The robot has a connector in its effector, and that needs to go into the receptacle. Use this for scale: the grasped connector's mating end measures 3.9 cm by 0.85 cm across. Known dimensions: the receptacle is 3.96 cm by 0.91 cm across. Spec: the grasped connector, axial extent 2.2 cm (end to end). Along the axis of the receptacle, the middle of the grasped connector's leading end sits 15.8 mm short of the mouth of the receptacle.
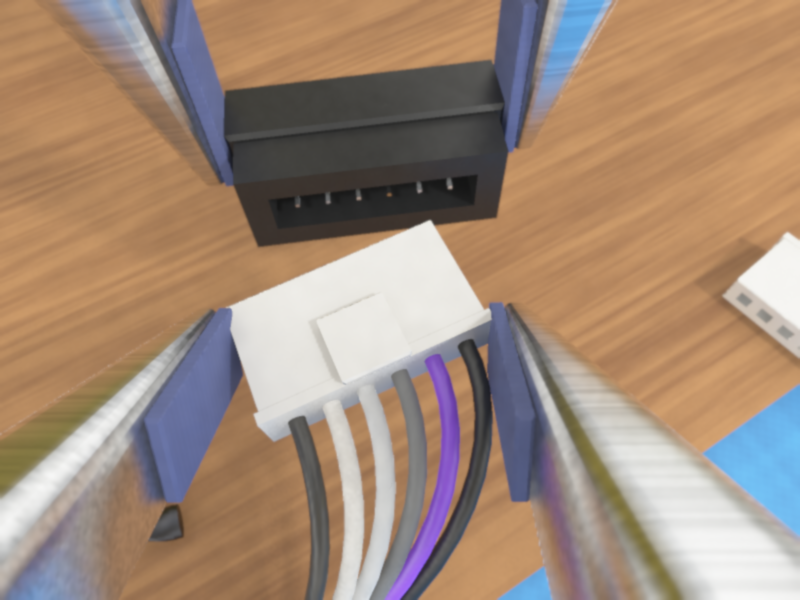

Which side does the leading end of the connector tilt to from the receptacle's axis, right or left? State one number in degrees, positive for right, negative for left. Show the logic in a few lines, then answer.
Leading end at [333, 275]
20 mm back along its center line: [376, 368]
If it were straight, that would be at [342, 377]
The difference has a component of 35.2 px right
At about 6.12 px/mm, that's 35.2 / 6.12 = 5.8 mm
Its tail end leans asin(5.8 / 20) = 17° that way, so its leading end points left
Answer: -17
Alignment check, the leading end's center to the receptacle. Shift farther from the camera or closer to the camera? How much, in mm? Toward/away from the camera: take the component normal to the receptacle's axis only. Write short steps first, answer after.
Leading end at [333, 275], receptacle at [375, 202]
Gap along the axis ≈ 15.8 mm
Pushed straight in, it lands at [327, 207]
Its miss has a component of 0.6 px closer to the camera
Scale that way ≈ 3.34 px/mm
Offset = 0.6 / 3.34 = 0.2 mm
Answer: Farther, 0.2 mm
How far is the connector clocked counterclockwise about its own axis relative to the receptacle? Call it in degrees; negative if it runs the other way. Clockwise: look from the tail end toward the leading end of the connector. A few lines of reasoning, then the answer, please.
Across its leading end, its midline runs from [231, 319] to [431, 233]
Matched to the receptacle, that would run from [229, 315] to [431, 237]
So it's rolled about 4° counterclockwise
Answer: 4
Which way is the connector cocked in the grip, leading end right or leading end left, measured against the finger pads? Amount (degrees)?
Left, 24 degrees
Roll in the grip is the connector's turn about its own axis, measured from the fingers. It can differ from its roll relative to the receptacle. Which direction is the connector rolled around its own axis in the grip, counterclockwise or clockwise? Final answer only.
Counterclockwise
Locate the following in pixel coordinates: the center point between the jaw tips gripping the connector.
[361, 339]
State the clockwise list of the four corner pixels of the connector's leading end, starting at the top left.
[223, 307], [429, 219], [432, 245], [239, 329]
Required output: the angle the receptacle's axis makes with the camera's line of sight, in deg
50 degrees
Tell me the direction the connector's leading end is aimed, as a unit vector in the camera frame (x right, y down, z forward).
[-0.40, -0.78, 0.48]
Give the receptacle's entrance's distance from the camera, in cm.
11.9 cm
